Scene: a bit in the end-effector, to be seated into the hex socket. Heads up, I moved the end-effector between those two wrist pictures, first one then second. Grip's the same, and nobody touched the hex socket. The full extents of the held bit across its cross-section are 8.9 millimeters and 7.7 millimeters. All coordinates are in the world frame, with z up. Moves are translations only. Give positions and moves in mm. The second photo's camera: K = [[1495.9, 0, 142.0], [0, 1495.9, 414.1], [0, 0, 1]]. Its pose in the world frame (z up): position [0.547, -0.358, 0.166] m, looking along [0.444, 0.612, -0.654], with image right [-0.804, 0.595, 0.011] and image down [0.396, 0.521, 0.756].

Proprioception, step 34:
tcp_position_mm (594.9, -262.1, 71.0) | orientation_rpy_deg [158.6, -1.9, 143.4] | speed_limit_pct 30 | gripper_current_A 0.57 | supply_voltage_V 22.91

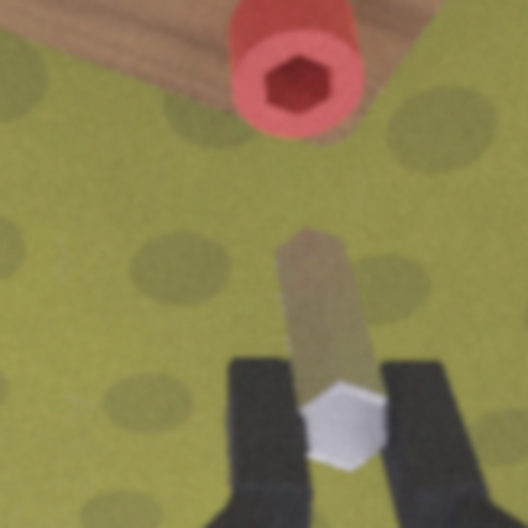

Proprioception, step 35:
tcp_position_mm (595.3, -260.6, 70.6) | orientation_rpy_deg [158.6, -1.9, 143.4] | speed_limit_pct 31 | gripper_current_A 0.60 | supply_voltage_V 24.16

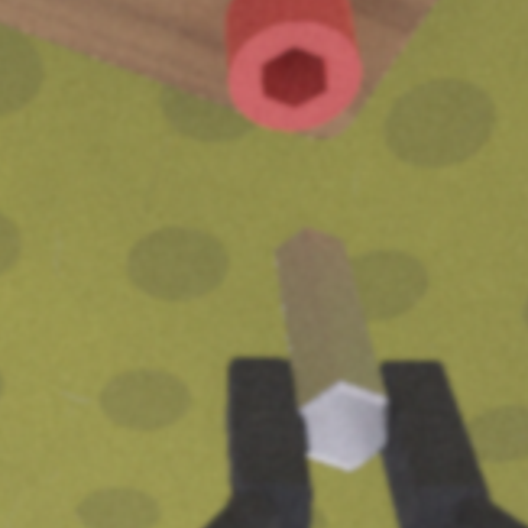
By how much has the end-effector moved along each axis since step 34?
(0.4, 1.5, -0.4)
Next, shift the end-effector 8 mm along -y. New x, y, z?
(595.3, -268.6, 70.6)
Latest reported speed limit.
31%
